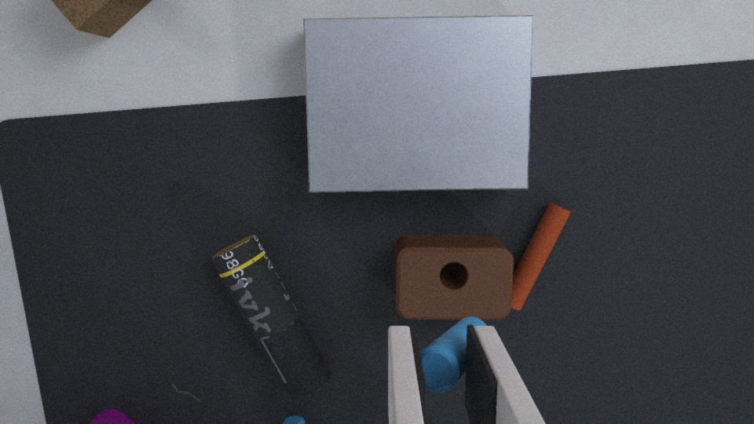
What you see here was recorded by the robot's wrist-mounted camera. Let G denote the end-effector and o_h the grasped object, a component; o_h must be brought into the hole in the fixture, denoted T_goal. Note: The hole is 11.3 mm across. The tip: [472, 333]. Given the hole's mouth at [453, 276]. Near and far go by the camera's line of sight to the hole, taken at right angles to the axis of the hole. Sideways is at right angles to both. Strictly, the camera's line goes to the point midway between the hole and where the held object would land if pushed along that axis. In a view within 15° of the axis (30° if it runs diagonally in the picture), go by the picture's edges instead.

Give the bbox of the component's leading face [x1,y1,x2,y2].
[460, 320, 485, 345]
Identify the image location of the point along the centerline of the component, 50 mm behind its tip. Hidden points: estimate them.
[440, 365]
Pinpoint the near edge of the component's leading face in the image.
[468, 320]
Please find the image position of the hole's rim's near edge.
[448, 263]
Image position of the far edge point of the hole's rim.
[459, 288]
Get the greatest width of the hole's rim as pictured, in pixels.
28 px
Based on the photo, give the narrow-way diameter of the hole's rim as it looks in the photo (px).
27 px
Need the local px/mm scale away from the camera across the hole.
2.4
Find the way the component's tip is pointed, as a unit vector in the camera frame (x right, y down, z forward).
[0.31, 0.03, 0.95]
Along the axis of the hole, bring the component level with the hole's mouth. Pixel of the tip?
[454, 289]
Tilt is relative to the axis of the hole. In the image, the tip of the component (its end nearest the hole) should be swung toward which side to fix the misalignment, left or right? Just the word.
left
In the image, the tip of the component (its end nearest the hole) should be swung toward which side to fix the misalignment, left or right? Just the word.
left
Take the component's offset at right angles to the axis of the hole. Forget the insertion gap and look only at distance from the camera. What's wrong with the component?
Too far from the camera.
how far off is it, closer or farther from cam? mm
farther, 5.1 mm
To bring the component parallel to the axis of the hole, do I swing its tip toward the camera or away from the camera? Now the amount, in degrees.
Toward, 18 degrees
